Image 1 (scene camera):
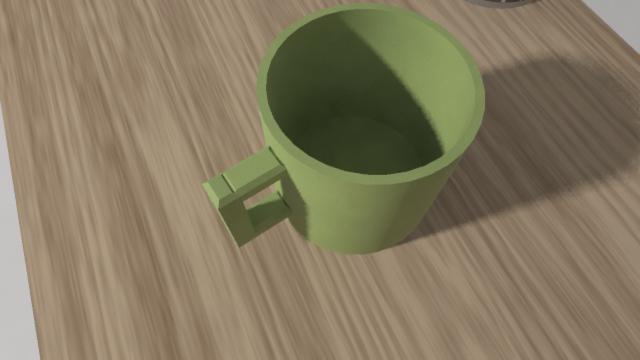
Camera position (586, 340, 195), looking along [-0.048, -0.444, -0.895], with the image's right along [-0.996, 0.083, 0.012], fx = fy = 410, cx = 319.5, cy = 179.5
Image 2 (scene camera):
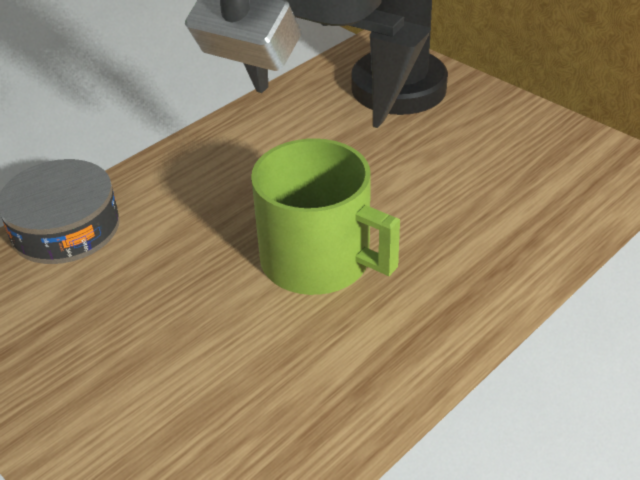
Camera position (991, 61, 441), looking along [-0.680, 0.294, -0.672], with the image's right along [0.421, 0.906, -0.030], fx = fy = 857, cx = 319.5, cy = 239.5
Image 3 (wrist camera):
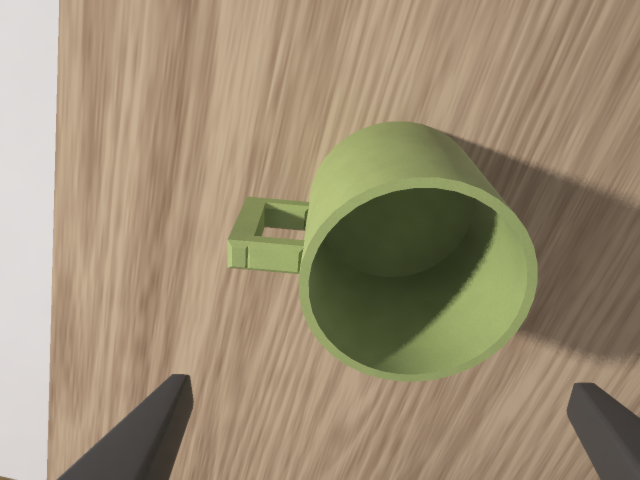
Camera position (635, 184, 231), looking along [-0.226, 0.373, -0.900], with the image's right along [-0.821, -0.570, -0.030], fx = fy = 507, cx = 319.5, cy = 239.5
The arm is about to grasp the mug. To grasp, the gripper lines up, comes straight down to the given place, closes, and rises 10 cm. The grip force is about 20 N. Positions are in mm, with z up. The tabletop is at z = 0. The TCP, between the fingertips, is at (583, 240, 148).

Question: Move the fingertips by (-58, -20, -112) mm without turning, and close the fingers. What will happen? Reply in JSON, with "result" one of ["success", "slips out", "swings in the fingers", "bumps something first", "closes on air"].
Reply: {"result": "success"}

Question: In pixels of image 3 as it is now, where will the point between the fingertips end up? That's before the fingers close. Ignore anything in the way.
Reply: (498, 236)

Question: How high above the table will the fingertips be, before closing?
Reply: 36 mm

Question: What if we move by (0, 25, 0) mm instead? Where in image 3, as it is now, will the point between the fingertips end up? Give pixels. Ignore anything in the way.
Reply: (311, 461)

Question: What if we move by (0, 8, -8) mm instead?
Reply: (355, 390)

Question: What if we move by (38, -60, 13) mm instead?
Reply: (435, 33)

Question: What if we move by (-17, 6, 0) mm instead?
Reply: (424, 444)

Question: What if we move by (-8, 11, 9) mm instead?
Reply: (378, 473)

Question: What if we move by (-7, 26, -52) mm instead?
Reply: (335, 339)
